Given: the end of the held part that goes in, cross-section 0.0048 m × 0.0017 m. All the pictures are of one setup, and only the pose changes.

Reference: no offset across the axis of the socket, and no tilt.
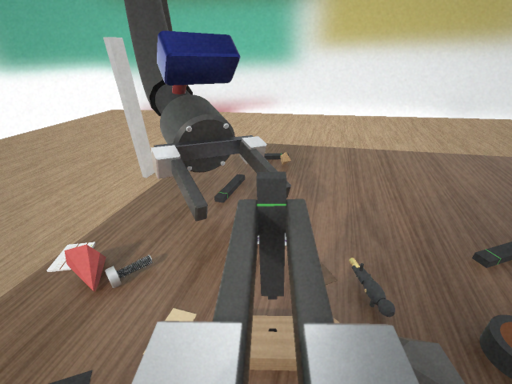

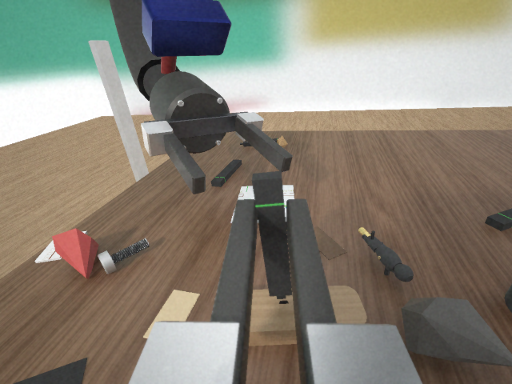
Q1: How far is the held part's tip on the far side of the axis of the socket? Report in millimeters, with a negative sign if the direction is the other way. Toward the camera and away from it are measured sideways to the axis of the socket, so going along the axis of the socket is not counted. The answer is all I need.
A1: 0

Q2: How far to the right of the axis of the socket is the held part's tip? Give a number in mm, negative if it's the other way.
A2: -1

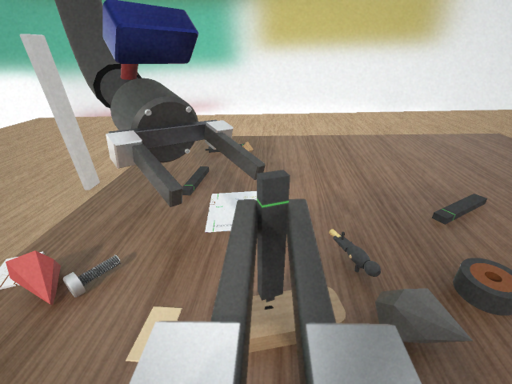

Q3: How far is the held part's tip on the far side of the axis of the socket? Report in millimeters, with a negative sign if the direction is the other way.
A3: -3

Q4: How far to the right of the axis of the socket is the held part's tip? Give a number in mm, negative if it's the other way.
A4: +1

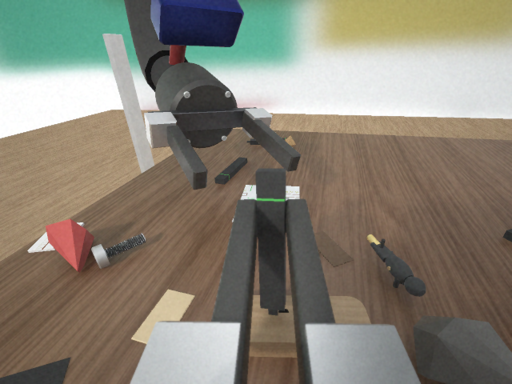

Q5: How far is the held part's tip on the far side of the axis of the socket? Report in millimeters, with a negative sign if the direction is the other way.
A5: -2

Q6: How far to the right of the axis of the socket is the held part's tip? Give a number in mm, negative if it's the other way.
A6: -5

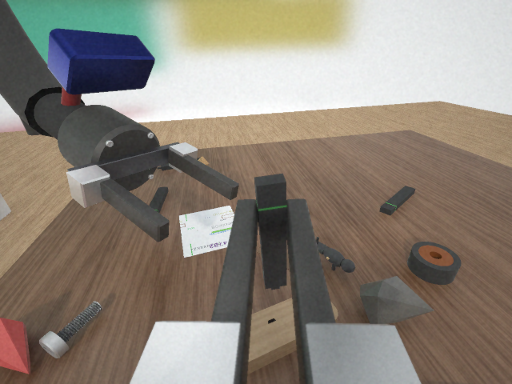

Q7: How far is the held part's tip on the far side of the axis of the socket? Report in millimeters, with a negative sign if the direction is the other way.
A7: +1

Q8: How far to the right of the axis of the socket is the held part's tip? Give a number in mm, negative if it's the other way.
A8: +2

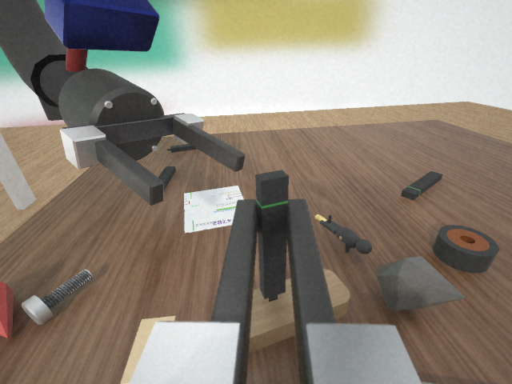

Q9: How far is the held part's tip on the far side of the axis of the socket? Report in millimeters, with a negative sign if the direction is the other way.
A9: 0

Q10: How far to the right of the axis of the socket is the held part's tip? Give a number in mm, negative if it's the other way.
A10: 0

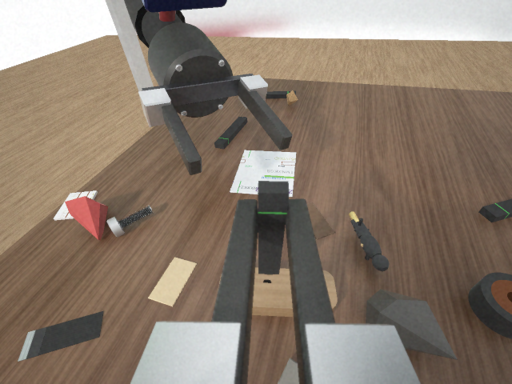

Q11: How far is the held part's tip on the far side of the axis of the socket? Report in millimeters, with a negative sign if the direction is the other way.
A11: 0

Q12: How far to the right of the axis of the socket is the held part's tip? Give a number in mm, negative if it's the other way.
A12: +1

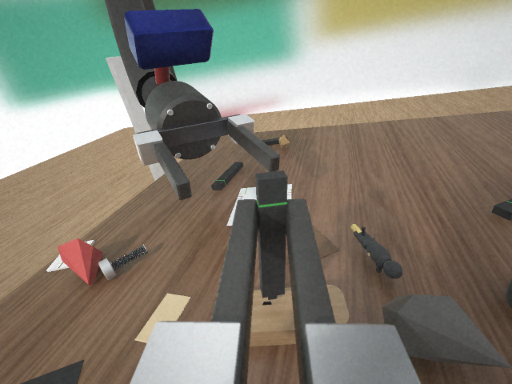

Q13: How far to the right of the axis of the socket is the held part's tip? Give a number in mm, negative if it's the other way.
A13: +3
